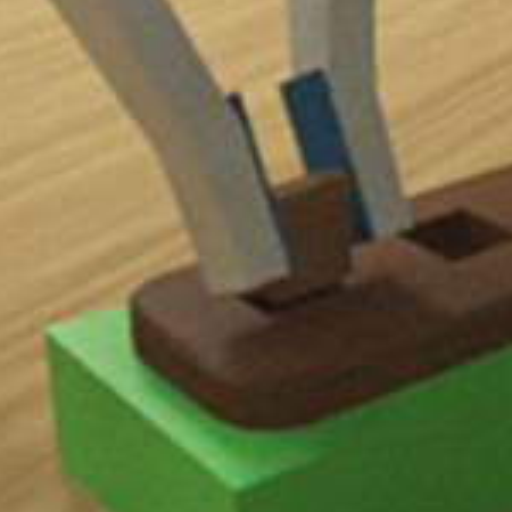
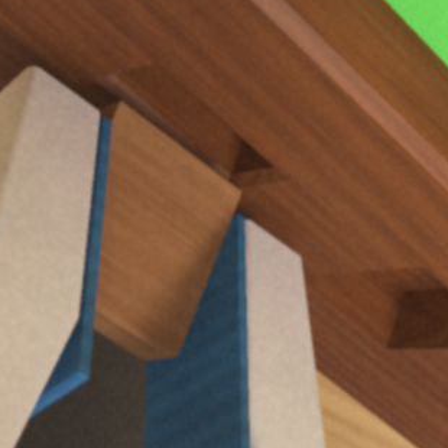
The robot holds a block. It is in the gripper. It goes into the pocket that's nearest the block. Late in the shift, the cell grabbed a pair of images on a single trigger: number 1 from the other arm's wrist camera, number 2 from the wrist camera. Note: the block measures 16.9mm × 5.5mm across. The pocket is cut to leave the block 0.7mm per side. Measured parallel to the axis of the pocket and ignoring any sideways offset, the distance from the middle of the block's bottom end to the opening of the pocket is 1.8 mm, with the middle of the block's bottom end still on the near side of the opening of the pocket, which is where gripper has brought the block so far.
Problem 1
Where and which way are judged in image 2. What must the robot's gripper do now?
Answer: Turn the block 5° clockwise, as seen from its back end. Shift the block 1.6 mm to the right and 2.3 mm nearer to the camera. Then guide it straight in.

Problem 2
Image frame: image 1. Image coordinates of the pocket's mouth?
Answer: [297, 289]

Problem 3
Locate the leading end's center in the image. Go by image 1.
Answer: [306, 286]

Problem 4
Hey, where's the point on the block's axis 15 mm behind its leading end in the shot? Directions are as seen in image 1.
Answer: [304, 208]

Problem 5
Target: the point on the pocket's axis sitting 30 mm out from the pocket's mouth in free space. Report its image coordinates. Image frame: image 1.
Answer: [293, 133]

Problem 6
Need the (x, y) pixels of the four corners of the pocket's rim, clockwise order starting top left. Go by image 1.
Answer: [243, 296], [328, 268], [350, 282], [265, 311]

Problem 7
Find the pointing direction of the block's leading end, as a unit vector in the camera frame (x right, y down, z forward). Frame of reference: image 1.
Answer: [0.01, 0.97, 0.24]

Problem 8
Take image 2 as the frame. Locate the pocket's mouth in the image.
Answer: [193, 130]

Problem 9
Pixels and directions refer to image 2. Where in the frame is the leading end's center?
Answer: [168, 148]

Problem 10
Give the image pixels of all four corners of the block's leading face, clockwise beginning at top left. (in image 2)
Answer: [98, 110], [123, 100], [236, 185], [209, 192]

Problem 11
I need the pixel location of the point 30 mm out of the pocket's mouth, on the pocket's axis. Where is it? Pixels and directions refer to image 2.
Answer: [82, 396]

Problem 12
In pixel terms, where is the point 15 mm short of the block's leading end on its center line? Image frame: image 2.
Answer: [115, 274]

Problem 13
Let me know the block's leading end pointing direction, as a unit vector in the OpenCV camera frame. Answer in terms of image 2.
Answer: [0.38, -0.85, 0.37]

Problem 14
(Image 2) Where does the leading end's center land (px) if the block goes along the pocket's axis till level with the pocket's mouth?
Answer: [174, 133]

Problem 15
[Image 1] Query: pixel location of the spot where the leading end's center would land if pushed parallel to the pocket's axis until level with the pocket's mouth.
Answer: [306, 295]

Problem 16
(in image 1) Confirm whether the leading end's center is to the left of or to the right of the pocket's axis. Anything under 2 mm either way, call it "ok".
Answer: ok

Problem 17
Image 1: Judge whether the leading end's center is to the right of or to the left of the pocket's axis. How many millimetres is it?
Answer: 1.6 mm right
